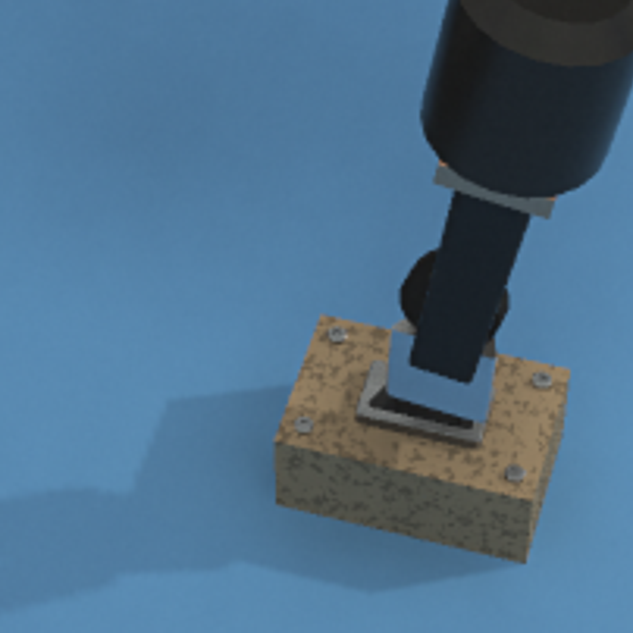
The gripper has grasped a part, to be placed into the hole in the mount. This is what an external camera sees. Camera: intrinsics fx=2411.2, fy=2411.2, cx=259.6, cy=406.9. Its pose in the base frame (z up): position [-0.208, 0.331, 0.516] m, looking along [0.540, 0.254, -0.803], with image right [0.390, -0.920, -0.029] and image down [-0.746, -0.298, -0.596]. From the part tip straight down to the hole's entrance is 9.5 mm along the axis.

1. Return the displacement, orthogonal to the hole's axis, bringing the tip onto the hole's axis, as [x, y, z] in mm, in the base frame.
[4.4, 5.4, 0.0]

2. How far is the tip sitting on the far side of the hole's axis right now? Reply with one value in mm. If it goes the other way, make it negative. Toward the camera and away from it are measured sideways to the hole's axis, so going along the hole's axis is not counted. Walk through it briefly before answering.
Tip at (442, 395), hole at (425, 399)
Gap along the axis ≈ 9.5 mm
Pushed straight in, it lands at (441, 420)
Its miss has a component of 20.8 px closer to the camera
Scale that way ≈ 3.57 px/mm
Offset = 20.8 / 3.57 = 5.8 mm
=> -5.8

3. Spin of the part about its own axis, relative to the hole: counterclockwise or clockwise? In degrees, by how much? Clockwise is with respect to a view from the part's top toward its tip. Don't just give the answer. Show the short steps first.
Across its tip, its midline runs from (395, 381) to (490, 409)
Matched to the hole, that would run from (394, 384) to (491, 406)
So it's rolled about 6° clockwise
=> clockwise, 6 degrees

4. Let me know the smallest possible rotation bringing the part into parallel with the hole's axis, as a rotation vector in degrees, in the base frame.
[1, -14, 0]

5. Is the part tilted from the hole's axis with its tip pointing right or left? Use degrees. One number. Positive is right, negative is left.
-3

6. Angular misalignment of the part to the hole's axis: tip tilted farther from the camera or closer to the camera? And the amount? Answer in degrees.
closer, 14 degrees

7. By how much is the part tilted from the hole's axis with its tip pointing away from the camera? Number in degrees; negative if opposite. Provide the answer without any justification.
-14

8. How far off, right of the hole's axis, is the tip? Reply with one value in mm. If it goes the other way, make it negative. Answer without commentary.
3.7

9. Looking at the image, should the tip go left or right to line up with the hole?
left

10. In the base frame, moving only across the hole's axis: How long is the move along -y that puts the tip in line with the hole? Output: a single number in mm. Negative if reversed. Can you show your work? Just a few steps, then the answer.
Move right ≈ -3.7 mm, along [0.31, -0.95, 0.00]
Move farther from the camera ≈ 5.8 mm, along [0.95, 0.31, 0.00]
y: -3.7 × -0.95 + 5.8 × 0.31 = 5.3 mm
=> -5.3

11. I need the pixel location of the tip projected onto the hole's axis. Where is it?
(426, 373)

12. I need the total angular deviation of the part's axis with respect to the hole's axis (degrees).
14 degrees
